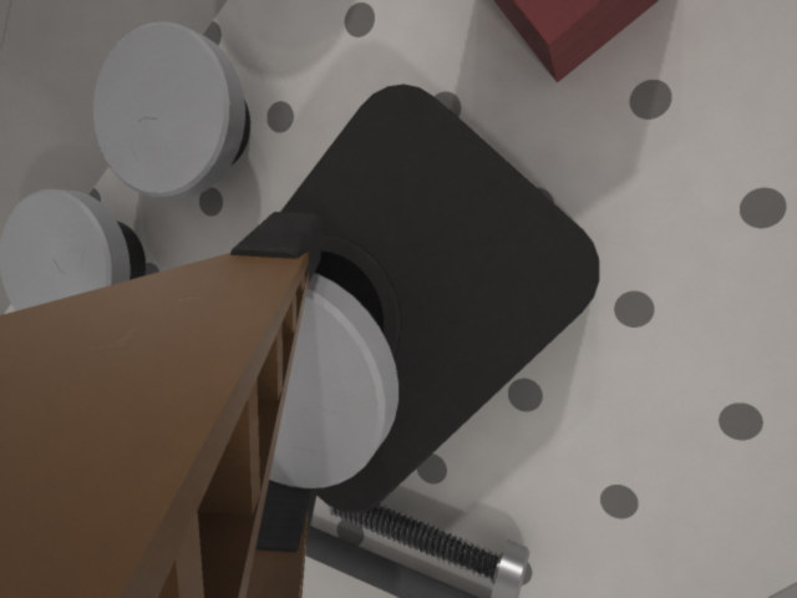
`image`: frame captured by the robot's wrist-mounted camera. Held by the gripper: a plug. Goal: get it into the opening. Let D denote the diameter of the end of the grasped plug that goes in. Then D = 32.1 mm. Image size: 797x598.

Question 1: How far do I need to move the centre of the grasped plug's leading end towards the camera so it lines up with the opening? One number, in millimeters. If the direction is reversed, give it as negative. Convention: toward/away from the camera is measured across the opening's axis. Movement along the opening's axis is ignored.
-2.9
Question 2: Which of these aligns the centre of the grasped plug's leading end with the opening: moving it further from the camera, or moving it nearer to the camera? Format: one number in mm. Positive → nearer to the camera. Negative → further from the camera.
-2.9
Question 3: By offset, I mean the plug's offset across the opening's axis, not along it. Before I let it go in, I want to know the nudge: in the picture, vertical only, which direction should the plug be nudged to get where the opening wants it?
Up
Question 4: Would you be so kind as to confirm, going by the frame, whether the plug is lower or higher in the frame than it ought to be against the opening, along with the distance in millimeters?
Lower, 6.3 mm
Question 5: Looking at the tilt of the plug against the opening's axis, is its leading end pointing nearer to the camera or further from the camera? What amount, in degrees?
6° nearer
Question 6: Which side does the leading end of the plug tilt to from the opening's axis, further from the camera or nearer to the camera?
Nearer
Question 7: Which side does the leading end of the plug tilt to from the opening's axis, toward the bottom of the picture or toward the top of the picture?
Up
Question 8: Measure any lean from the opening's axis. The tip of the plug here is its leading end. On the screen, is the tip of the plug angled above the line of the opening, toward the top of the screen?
Yes
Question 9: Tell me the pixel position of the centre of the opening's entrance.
(319, 319)
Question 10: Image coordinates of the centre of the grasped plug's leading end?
(330, 344)
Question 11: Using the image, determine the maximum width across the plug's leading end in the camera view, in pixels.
120
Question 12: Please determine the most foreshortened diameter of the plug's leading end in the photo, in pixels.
98
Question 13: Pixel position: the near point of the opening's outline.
(378, 296)
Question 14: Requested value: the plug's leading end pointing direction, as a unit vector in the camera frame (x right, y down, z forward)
[0.36, -0.29, 0.88]
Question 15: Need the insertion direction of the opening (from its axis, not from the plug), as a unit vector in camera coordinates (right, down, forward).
[0.34, -0.10, 0.93]
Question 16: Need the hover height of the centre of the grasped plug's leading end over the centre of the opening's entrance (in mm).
4.5
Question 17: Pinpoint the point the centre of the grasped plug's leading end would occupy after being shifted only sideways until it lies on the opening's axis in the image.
(310, 322)
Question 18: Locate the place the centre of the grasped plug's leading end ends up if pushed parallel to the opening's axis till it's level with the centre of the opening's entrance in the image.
(338, 340)
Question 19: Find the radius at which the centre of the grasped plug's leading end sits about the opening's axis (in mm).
6.9
